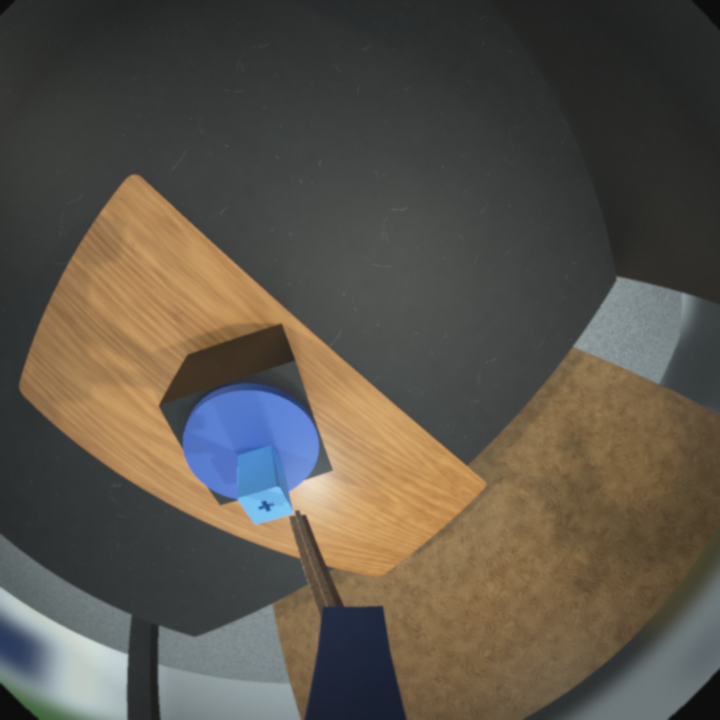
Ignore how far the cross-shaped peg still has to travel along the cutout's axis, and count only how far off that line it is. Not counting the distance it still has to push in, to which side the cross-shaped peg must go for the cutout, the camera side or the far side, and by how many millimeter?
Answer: To the far side, 2.9 mm.
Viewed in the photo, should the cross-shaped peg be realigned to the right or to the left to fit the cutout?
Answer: Left
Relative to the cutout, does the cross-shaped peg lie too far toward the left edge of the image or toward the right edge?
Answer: It lies too far toward the right edge.
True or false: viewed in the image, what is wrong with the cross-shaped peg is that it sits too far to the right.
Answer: True
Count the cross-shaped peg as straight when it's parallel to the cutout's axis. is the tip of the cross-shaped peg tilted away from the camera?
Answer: yes
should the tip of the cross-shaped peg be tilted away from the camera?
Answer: no
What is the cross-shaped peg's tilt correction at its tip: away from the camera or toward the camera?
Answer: The tip needs 17° toward the camera.
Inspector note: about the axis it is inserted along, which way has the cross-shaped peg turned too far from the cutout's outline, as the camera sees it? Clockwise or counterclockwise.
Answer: clockwise
